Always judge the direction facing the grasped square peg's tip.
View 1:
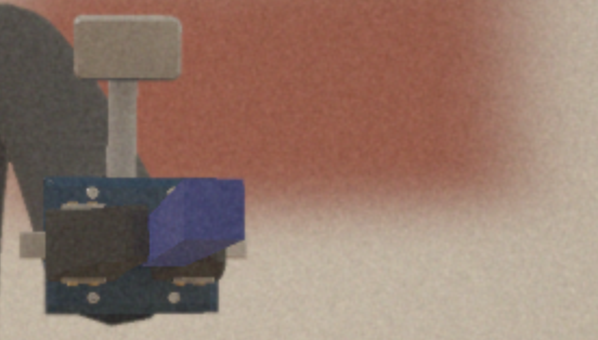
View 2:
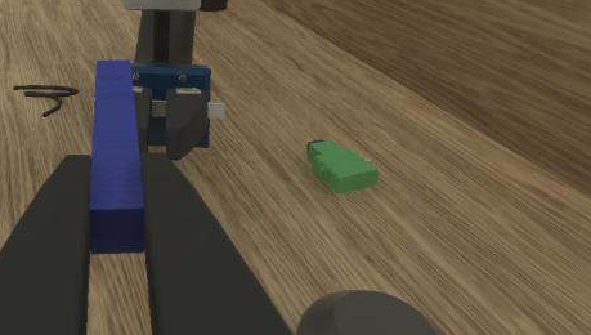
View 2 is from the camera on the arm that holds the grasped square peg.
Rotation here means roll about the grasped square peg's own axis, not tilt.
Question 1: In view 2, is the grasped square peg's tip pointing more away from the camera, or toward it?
away
